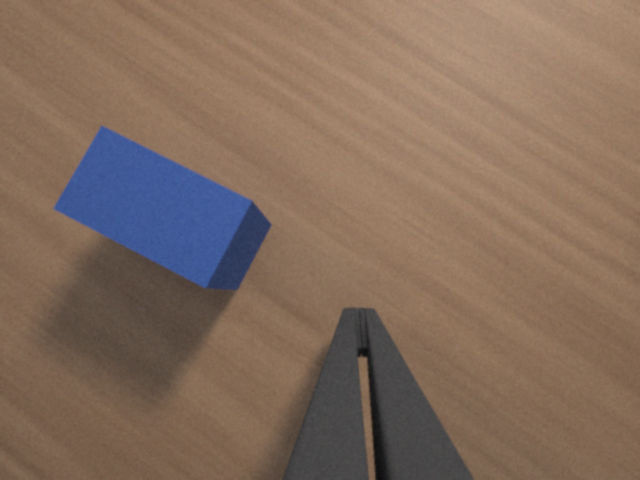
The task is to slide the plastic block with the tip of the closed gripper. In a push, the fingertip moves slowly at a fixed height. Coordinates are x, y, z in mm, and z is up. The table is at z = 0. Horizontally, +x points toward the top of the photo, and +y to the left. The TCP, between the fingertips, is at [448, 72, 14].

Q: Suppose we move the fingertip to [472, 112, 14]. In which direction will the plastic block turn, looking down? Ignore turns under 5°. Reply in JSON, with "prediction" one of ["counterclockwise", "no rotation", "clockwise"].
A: {"prediction": "no rotation"}

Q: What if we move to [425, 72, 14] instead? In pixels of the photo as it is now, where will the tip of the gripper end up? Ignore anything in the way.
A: [359, 378]

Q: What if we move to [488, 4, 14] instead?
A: [550, 197]
